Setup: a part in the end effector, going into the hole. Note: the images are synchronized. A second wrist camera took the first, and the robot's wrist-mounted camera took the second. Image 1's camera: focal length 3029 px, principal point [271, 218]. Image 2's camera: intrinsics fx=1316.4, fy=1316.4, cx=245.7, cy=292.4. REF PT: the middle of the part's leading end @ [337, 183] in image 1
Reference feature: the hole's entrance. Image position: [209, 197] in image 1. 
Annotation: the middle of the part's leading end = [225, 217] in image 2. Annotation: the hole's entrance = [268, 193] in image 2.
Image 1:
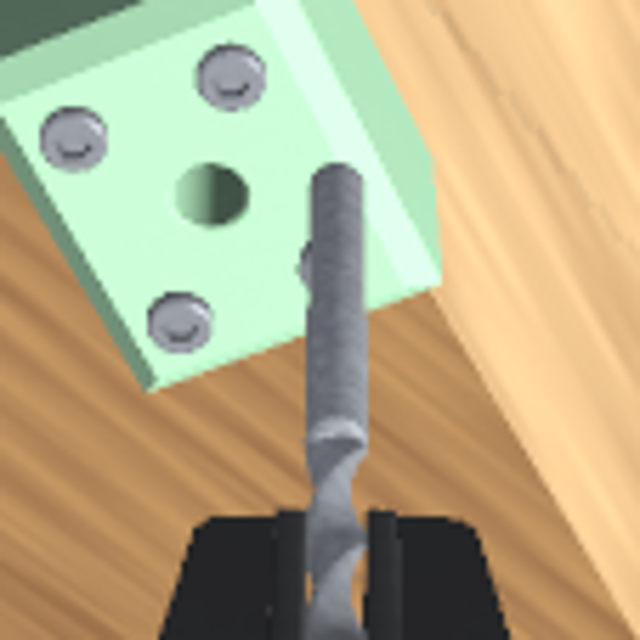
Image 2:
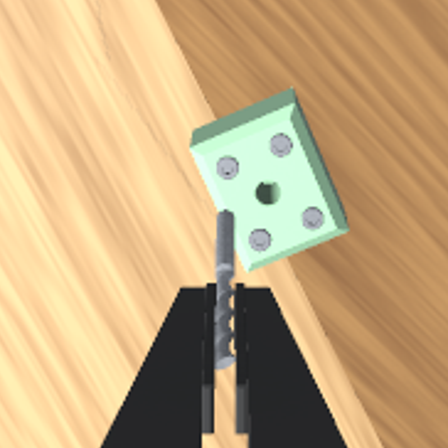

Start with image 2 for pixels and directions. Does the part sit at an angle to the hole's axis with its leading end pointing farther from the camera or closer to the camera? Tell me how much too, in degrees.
3° closer

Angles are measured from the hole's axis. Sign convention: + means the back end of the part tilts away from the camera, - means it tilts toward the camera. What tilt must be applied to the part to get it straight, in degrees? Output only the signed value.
-3

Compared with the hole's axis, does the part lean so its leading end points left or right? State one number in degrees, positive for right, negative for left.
-1

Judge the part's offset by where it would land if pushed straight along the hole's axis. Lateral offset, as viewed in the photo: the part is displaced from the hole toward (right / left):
Left

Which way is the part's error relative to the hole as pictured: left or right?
Left

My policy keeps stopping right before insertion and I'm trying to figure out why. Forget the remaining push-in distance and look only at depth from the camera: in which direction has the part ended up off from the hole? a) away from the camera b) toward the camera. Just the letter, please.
a

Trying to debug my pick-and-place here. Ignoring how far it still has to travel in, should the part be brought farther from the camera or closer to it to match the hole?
Closer
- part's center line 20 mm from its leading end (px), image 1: [336, 370]
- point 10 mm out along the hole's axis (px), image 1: [206, 290]
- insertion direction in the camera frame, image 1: [0.00, -0.54, 0.84]
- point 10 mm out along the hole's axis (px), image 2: [269, 208]
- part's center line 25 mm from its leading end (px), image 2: [225, 268]
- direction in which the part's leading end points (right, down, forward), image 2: [-0.01, -0.37, 0.93]
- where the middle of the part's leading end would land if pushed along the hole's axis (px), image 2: [226, 211]
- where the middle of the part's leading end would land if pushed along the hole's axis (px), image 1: [336, 147]

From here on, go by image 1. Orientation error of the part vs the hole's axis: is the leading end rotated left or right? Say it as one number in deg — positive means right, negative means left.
+1
